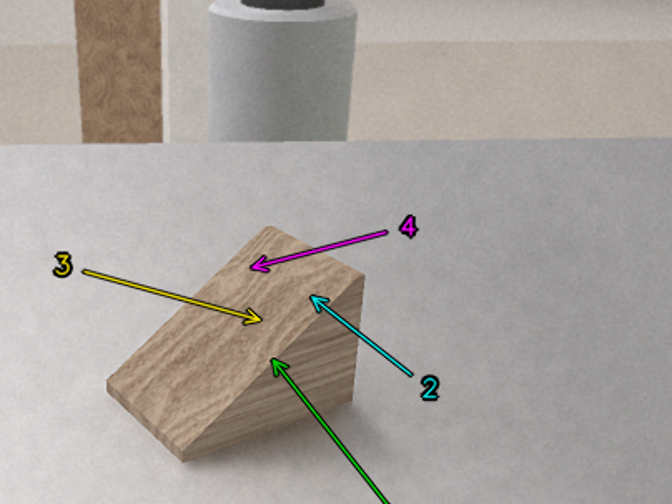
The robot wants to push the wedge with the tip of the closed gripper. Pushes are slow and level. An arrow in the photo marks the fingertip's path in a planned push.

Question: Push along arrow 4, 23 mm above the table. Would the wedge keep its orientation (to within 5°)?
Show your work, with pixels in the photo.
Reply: The push goes from [385, 232] to [252, 267].
In the photo, it goes mostly left.
The center of mass is at [252, 347]. Projected to the push's height, it's at [254, 300].
The push's line passes above the center of mass.
Pushing left, above the center of mass, turns it counterclockwise.
Answer: No.
